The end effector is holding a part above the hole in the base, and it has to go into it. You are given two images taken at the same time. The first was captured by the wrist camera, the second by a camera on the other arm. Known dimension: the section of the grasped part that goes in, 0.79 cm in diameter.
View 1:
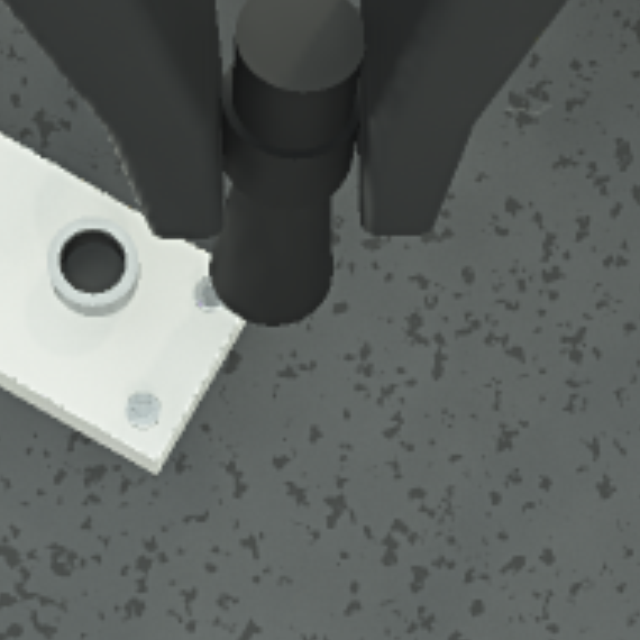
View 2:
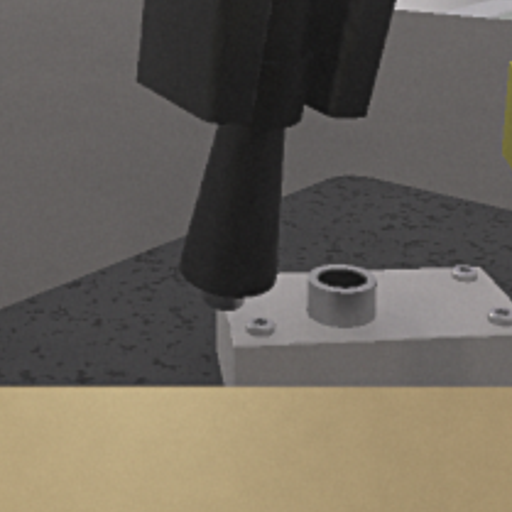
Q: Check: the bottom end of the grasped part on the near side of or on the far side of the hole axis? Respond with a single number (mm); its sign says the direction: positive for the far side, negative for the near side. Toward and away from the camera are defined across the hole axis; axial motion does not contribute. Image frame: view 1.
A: -1.9

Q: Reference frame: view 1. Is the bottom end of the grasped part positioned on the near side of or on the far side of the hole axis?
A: near side

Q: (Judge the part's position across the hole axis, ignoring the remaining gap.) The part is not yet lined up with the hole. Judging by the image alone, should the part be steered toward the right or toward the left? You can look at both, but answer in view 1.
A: Toward the left

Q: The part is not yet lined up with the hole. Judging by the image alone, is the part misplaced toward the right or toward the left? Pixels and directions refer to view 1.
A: Toward the right

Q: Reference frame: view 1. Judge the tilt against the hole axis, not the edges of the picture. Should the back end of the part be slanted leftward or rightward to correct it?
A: It should be slanted rightward.

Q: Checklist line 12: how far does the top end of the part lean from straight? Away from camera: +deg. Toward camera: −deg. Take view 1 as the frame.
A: 11°

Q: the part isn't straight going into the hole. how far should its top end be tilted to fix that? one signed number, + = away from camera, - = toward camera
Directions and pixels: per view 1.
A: -11°
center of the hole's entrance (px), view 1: (92, 261)
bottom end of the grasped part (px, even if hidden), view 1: (268, 288)
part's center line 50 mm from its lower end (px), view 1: (294, 86)
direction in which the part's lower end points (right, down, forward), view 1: [-0.09, 0.30, 0.95]
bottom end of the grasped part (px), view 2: (222, 299)
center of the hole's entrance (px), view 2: (342, 278)
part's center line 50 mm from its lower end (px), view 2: (267, 36)
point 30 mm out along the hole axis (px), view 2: (346, 125)
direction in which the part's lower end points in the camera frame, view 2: [-0.15, 0.95, 0.29]
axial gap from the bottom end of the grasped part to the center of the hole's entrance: 0.9 mm
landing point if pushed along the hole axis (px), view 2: (222, 303)
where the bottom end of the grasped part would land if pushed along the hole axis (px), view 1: (268, 290)

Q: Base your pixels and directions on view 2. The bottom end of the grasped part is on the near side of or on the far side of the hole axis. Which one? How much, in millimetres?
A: near side, 13.3 mm

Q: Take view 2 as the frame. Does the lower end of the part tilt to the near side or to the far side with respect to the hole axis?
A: far side
